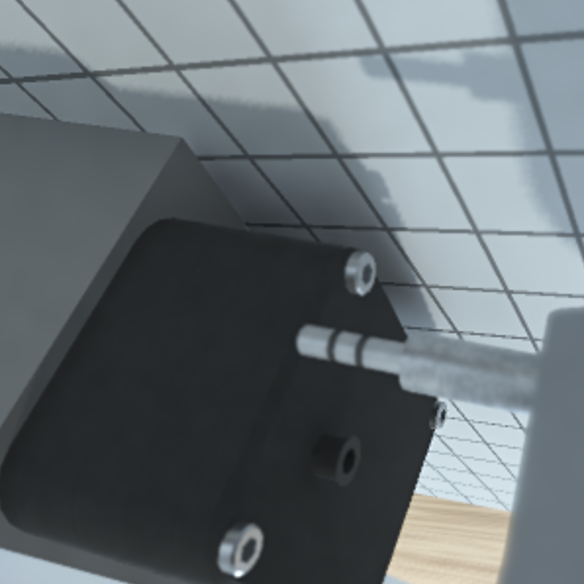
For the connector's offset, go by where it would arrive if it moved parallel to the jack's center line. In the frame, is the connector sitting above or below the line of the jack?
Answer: Above

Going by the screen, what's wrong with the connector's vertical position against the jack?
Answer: It's high

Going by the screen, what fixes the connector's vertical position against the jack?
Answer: Bring it lower

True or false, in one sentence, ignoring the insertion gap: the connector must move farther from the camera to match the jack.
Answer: True, it must move farther from the camera.

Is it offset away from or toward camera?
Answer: Toward

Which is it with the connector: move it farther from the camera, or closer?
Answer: Move it farther from the camera, 28 mm.
